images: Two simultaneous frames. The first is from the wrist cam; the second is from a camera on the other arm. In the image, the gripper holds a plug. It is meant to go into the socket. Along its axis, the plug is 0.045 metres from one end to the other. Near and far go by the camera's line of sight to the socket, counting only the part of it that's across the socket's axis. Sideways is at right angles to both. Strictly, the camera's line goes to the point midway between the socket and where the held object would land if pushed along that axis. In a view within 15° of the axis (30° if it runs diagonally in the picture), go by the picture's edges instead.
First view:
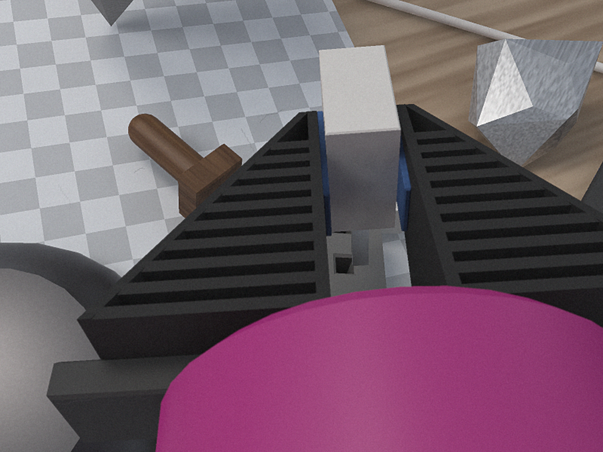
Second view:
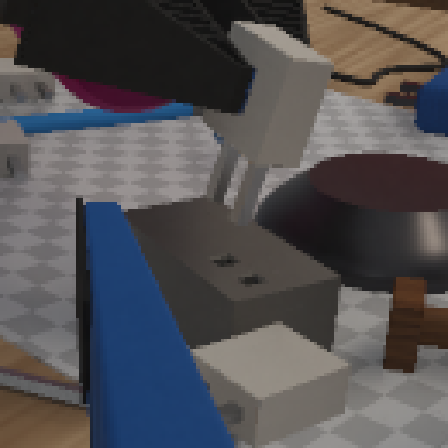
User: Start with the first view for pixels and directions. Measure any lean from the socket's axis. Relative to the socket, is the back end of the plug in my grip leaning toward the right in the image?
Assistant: No

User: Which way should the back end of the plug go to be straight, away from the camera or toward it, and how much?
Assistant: Toward the camera, 4 degrees.

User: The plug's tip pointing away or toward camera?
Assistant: toward

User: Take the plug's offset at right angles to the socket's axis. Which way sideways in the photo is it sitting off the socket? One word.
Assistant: right

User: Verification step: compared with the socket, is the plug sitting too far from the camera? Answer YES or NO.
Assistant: NO

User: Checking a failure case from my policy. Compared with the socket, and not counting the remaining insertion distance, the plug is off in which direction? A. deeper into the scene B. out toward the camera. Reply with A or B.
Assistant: B
